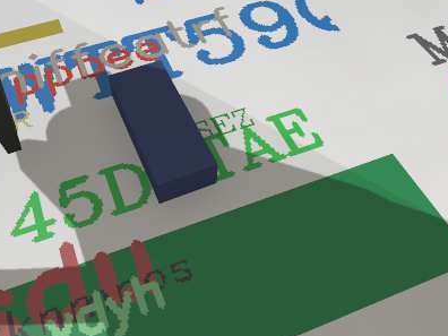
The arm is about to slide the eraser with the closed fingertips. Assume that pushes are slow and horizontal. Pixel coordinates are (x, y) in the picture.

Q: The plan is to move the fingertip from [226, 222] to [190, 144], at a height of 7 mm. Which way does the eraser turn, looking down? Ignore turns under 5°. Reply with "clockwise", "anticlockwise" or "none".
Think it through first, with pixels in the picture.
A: In the picture, it goes mostly up.
The center of mass is at [160, 126].
The push's line passes right of the center of mass.
Pushing up, right of the center of mass, turns it counterclockwise.
Answer: anticlockwise
